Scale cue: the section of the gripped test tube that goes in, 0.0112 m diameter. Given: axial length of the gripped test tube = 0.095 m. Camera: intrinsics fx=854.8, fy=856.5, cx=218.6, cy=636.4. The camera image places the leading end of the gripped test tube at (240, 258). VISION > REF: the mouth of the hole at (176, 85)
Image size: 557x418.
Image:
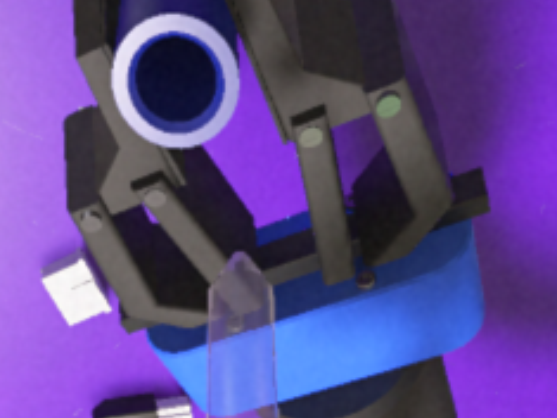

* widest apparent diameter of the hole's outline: 87 px
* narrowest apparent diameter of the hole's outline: 81 px
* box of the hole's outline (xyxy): [134, 40, 217, 126]
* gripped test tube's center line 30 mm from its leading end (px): (241, 380)
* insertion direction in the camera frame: [0.00, -0.87, 0.49]
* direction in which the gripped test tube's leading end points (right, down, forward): [0.00, -0.87, 0.49]
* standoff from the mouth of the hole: 16 mm
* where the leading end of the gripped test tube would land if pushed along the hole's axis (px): (239, 202)
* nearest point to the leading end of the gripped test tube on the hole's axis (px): (173, 141)
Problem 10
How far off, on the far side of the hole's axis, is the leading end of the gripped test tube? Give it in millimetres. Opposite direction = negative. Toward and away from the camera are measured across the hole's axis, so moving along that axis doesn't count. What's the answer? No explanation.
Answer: 21
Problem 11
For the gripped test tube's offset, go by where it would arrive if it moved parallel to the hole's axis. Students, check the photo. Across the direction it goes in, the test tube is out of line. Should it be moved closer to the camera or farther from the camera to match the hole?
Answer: Closer
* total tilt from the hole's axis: 0°
